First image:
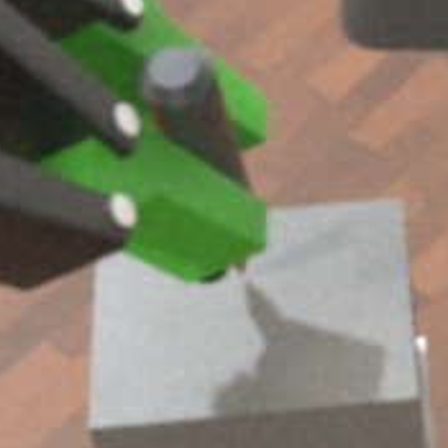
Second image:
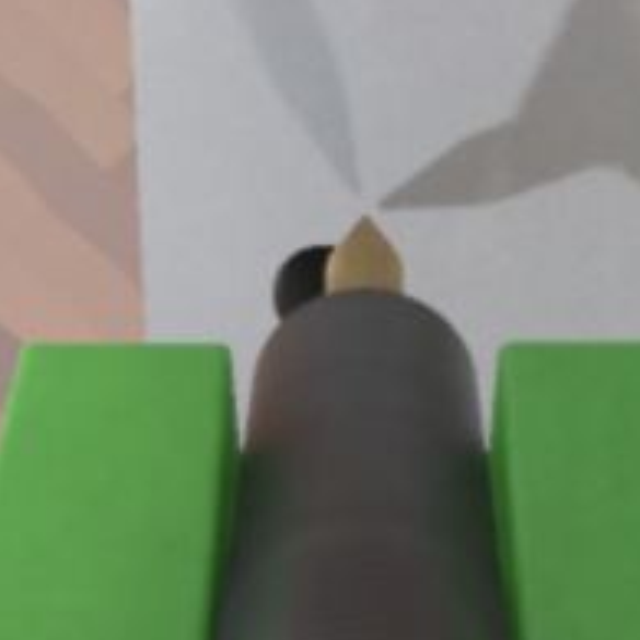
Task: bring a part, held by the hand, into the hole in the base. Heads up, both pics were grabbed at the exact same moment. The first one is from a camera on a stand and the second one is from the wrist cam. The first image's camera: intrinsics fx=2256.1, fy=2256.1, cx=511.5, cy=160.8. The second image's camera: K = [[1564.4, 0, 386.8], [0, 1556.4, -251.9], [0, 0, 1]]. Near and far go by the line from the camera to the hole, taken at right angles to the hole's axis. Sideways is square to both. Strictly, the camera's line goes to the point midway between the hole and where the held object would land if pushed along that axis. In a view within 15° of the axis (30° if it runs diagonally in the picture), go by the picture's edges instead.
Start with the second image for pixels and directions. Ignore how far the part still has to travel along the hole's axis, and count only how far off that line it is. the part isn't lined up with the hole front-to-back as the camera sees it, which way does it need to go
back, away from the camera

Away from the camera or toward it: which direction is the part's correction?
Away from the camera.

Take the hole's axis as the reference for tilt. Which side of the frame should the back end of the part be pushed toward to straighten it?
Left
